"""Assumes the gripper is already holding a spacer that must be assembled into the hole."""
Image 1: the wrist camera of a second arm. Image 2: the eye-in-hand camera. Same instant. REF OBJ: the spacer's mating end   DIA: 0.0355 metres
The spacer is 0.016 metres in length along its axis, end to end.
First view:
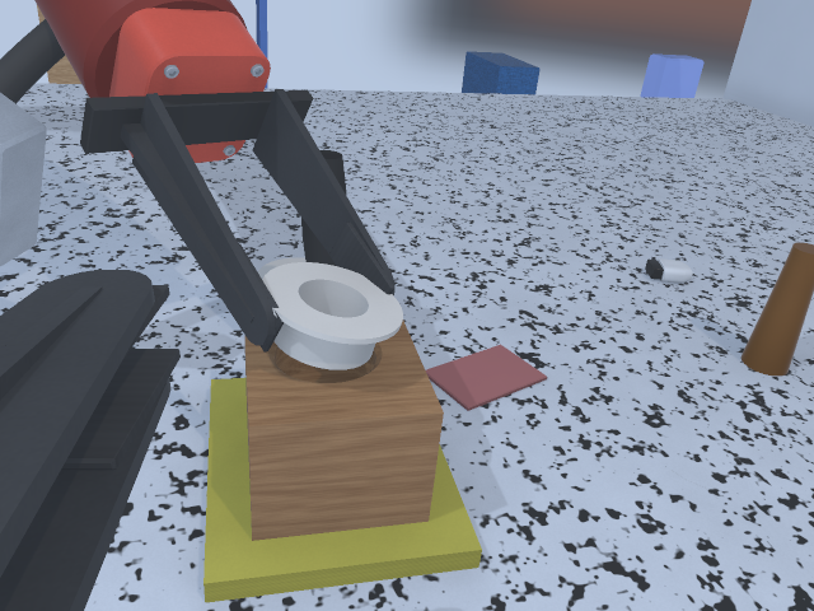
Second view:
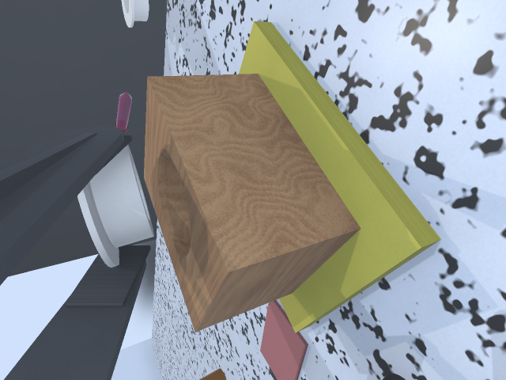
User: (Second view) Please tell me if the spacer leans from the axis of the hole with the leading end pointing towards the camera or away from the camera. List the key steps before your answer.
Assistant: If it were straight, the spacer would be seen about 81° from end-on
It's seen about 92° from end-on
Its rear end leans 92 - 81 = 11° away from the camera, so its leading end points towards the camera
=> towards
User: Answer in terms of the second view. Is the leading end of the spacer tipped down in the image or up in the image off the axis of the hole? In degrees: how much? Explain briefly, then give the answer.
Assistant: Leading end at (141, 190)
10 mm back along its center line: (113, 197)
If it were straight, that would be at (112, 195)
The difference has a component of 2.0 px down in the image
At about 2.77 px/mm, that's 2.0 / 2.77 = 0.7 mm
Its rear end leans asin(0.7 / 10) = 4° that way, so its leading end points up in the image
=> up, 4°
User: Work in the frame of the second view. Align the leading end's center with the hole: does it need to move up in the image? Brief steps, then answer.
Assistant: Leading end at (141, 190), hole at (172, 205)
Gap along the axis ≈ 9.8 mm
Pushed straight in, it lands at (167, 185)
Its miss has a component of 19.9 px up in the image
Scale that way ≈ 2.61 px/mm
Offset = 19.9 / 2.61 = 7.6 mm
=> no
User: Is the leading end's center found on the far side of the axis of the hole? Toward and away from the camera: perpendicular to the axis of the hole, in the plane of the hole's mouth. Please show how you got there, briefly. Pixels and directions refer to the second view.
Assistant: The second view: leading end at (141, 190), hole at (172, 205)
The first view: leading end at (322, 338), hole at (325, 350)
Let g be the gap along the axis, d the offset away from the second view's camera, and s the offset downward in the second view
s ≈ -7.6 mm
In the second view it looks 10.0 mm out along the axis: 0.97 g + 0.23 d + 0.01 s = 10.0
In the first view it looks -1.3 mm across the axis (right is positive): 0.91 d + 0.43 s = -1.3
Solving: g = 9.9 mm, d = 2.2 mm
=> yes
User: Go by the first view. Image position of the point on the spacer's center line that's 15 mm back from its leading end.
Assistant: (332, 301)
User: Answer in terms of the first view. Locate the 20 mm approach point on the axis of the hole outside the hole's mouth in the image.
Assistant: (327, 301)
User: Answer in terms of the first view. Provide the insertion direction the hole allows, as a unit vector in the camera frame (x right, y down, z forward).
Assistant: [-0.09, 0.88, 0.47]
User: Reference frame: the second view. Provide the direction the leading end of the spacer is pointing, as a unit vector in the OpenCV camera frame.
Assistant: [0.92, -0.26, 0.28]
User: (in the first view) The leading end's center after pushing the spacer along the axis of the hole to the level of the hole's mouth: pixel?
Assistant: (321, 362)
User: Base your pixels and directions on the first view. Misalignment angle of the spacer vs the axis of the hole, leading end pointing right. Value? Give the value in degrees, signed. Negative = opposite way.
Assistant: -12
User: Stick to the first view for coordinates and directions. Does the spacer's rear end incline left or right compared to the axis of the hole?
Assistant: right
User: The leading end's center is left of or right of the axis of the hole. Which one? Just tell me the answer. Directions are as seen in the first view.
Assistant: left
